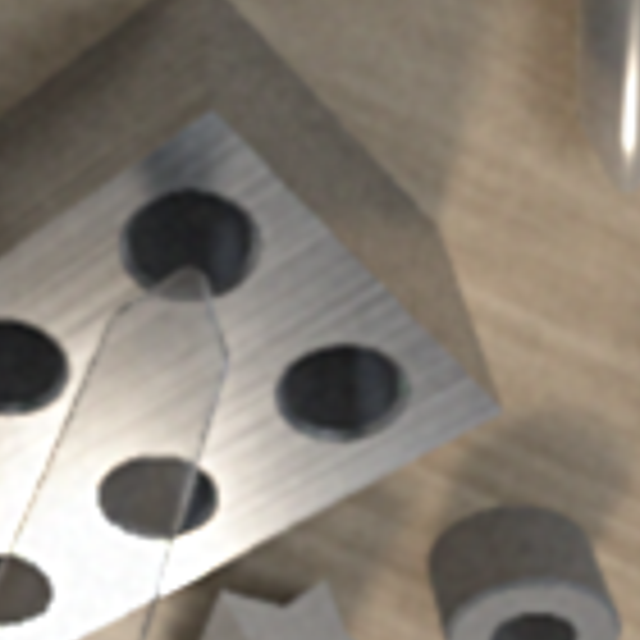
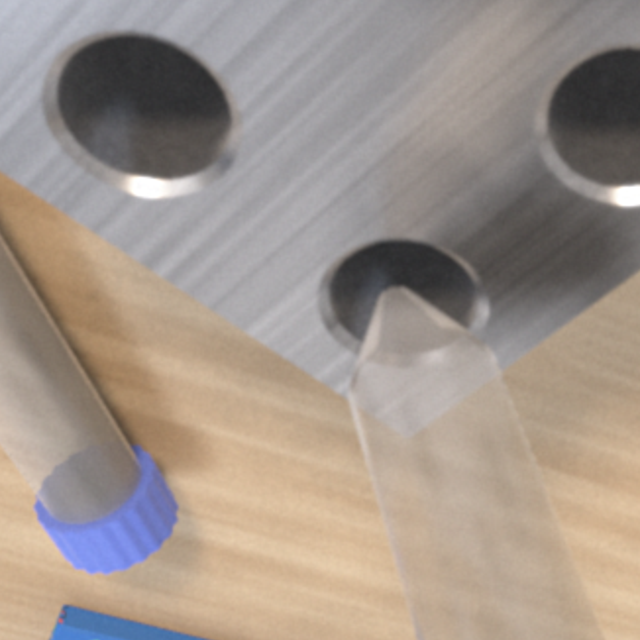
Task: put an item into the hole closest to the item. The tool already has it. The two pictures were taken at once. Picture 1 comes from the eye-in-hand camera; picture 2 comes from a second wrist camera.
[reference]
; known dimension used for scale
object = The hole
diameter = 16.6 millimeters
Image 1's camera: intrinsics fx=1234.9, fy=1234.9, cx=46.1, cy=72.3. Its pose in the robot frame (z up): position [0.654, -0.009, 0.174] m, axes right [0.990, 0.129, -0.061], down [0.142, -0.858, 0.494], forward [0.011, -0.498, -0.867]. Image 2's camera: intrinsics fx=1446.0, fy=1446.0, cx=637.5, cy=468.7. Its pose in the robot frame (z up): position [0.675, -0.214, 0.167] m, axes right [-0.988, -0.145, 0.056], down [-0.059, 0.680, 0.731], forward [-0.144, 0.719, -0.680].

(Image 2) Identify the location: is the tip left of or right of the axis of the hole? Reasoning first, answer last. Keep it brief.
Tip at (395, 301), hole at (403, 306)
Gap along the axis ≈ 2.9 mm
Pushed straight in, it lands at (397, 284)
Its miss has a component of 8.0 px left
Scale that way ≈ 9.18 px/mm
Offset = 8.0 / 9.18 = 0.9 mm
=> Left

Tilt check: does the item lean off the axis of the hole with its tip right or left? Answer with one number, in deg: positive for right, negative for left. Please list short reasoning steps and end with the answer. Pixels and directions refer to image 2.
Tip at (395, 301)
30 mm back along its center line: (462, 497)
If it were straight, that would be at (377, 508)
The difference has a component of 83.6 px right
At about 10.68 px/mm, that's 83.6 / 10.68 = 7.8 mm
Its tail end leans asin(7.8 / 30) = 15° that way, so its tip points left
=> -15

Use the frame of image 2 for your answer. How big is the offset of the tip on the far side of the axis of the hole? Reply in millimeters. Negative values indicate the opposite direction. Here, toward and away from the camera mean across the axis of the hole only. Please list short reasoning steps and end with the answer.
Image 2: tip at (395, 301), hole at (403, 306)
Image 1: tip at (191, 280), hole at (189, 247)
Let g be the gap along the axis, d the offset away from image 2's camera, and s the offset to the right in image 2
s ≈ -0.9 mm
In image 2 it looks -0.4 mm out along the axis: 0.65 g + 0.76 d = -0.4
In image 1 it looks 4.3 mm out along the axis: 0.61 g - 0.76 d - 0.21 s = 4.3
Solving: g = 2.9 mm, d = -3.0 mm
=> -3.0
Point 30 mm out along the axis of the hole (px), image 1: (200, 414)
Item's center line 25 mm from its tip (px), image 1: (142, 412)
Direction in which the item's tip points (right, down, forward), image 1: [0.32, -0.47, 0.82]
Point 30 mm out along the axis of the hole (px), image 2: (386, 508)
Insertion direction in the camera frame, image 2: [-0.06, -0.73, 0.68]
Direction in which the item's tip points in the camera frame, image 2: [-0.32, -0.70, 0.64]
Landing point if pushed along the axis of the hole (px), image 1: (191, 266)

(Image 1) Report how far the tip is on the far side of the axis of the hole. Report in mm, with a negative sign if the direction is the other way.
+3.2
